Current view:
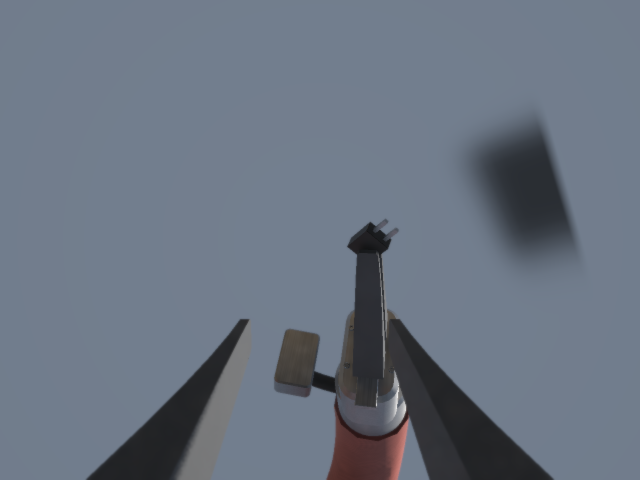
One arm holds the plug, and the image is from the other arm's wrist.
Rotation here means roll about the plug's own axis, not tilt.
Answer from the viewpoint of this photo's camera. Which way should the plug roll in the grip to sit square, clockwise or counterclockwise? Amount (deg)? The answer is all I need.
13° counterclockwise
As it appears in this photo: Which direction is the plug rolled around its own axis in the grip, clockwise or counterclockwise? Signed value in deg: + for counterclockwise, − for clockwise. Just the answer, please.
-13
